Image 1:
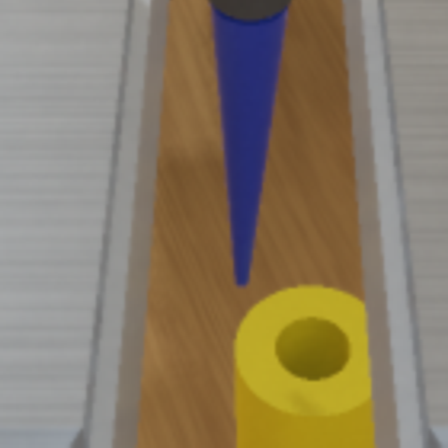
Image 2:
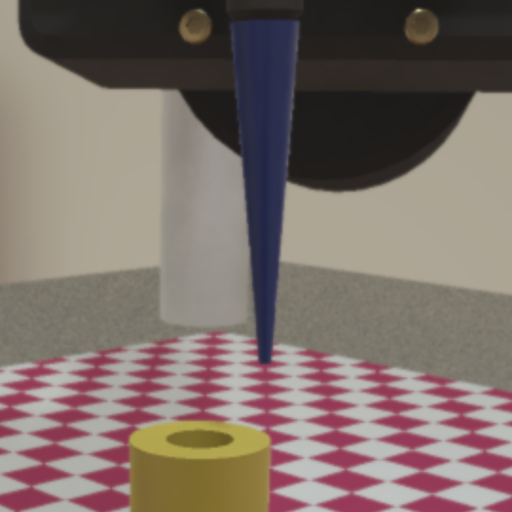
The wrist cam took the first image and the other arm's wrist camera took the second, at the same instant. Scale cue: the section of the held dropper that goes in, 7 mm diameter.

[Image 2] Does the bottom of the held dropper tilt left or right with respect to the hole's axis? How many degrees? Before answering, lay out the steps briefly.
Bottom at [264, 362]
30 mm back along its center line: [264, 72]
If it were straight, that would be at [272, 72]
The difference has a component of 7.0 px left
At about 9.84 px/mm, that's 7.0 / 9.84 = 0.7 mm
Its rear end leans asin(0.7 / 30) = 1° that way, so its bottom points right
Final answer: right, 1°
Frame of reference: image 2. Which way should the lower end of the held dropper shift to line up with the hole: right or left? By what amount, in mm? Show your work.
Bottom at [264, 362], hole at [199, 438]
Gap along the axis ≈ 9.0 mm
Pushed straight in, it lands at [263, 442]
Its miss has a component of 63.2 px right
Scale that way ≈ 8.98 px/mm
Offset = 63.2 / 8.98 = 7.0 mm
Final answer: left, 7.0 mm
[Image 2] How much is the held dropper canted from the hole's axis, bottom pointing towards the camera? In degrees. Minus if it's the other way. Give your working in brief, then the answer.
If it were straight, the held dropper would be seen about 78° from end-on
It's seen about 80° from end-on
Its rear end leans 80 - 78 = 2° farther from the camera, so its bottom points closer to the camera
Final answer: 2
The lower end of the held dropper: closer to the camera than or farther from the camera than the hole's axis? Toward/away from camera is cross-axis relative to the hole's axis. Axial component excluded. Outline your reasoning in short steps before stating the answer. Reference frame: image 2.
Image 2: bottom at [264, 362], hole at [199, 438]
Image 1: bottom at [241, 281], hole at [313, 348]
Let g be the gap along the axis, d the offset away from image 2's camera, and s the offset to the right in image 2
s ≈ 7.0 mm
In image 2 it looks 8.3 mm out along the axis: 0.96 g + 0.27 d - 0.01 s = 8.3
In image 1 it looks 5.8 mm out along the axis: 0.65 g - 0.75 d - 0.13 s = 5.8
Solving: g = 9.0 mm, d = -1.1 mm
Final answer: closer
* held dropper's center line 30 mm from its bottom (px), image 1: [248, 41]
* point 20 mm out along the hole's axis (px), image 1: [315, 197]
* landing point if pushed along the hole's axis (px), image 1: [242, 346]
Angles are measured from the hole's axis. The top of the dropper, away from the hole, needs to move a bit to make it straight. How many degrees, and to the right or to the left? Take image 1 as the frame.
2° to the left
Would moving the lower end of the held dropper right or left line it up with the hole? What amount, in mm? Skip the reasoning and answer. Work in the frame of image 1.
right, 7.1 mm
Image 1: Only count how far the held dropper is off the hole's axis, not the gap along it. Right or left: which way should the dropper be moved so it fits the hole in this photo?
right
